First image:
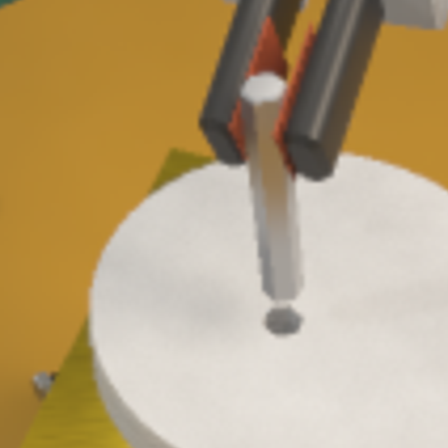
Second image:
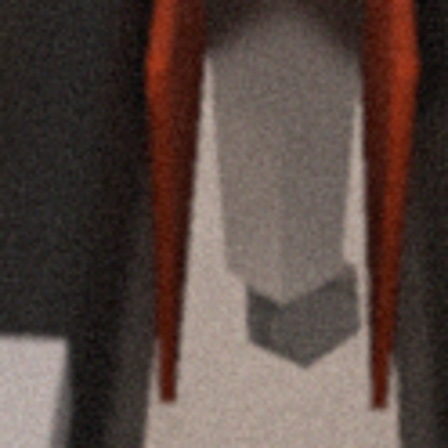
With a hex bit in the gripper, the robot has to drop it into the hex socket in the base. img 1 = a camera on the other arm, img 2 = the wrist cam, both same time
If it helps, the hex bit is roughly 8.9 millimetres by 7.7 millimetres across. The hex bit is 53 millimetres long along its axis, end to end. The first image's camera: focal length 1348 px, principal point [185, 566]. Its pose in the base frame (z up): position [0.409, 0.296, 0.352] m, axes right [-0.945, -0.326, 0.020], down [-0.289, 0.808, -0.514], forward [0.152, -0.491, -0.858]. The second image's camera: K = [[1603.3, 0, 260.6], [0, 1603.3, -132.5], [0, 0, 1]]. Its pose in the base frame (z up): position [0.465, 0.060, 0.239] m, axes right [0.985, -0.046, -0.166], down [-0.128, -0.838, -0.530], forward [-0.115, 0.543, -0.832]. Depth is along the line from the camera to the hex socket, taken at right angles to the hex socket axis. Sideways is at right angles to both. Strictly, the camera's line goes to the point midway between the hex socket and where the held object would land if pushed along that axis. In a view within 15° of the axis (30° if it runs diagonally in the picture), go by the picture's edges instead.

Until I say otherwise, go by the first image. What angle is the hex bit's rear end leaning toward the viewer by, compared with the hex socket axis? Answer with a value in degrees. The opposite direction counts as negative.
-1

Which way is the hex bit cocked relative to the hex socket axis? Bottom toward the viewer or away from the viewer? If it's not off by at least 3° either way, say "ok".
ok

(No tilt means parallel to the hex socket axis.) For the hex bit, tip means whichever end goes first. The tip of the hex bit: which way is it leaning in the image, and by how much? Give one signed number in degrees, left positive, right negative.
-9°

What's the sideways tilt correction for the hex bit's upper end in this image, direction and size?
Right, 9°

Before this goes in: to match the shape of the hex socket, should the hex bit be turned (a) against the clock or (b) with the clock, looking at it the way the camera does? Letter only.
a
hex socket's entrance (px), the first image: [282, 320]
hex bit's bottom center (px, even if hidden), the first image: [283, 290]
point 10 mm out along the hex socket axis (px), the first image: [286, 289]
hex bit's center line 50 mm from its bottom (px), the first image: [263, 98]
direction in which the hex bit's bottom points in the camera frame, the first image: [0.13, 0.54, 0.83]
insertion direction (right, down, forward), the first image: [-0.02, 0.51, 0.86]
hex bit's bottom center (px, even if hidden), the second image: [284, 243]
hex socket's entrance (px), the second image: [302, 303]
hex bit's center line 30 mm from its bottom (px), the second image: [285, 41]
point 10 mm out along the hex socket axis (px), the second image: [281, 258]
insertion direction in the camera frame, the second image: [0.17, 0.53, 0.83]
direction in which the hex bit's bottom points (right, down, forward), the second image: [0.01, 0.55, 0.83]
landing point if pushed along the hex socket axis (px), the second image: [306, 291]
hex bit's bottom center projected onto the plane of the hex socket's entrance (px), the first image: [279, 323]
